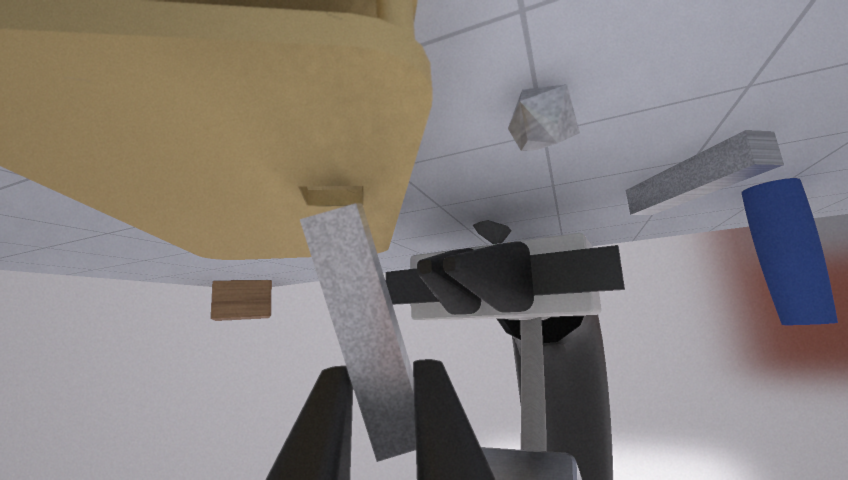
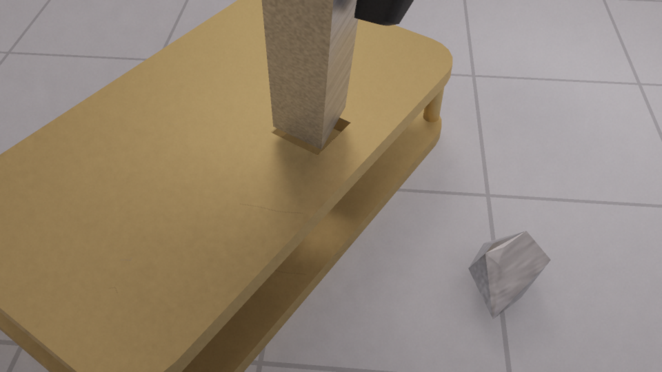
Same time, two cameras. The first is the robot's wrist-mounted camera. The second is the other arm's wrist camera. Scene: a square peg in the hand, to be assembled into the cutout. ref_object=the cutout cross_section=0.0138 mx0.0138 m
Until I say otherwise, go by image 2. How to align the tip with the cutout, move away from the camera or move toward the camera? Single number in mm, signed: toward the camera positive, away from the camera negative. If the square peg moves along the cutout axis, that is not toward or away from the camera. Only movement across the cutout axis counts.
0.0

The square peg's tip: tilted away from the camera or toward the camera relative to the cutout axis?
Away

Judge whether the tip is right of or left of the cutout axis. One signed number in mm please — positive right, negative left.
-0.2

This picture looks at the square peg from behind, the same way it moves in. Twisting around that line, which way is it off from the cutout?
Counterclockwise.

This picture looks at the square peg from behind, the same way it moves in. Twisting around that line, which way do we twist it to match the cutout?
Clockwise.
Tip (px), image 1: [333, 211]
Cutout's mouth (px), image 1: [333, 196]
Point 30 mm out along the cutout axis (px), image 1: [335, 323]
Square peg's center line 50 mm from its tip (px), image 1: [392, 401]
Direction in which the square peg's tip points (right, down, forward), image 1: [-0.27, -0.96, -0.10]
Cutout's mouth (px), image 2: [311, 127]
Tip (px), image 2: [309, 116]
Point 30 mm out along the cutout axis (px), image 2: [306, 21]
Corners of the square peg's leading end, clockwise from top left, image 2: [298, 85], [345, 107], [321, 149], [273, 126]
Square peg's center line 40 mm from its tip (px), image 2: [313, 13]
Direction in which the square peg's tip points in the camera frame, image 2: [-0.05, 0.36, 0.93]
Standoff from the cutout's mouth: 3.5 mm
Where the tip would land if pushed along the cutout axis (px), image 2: [310, 127]
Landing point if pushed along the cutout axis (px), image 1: [333, 197]
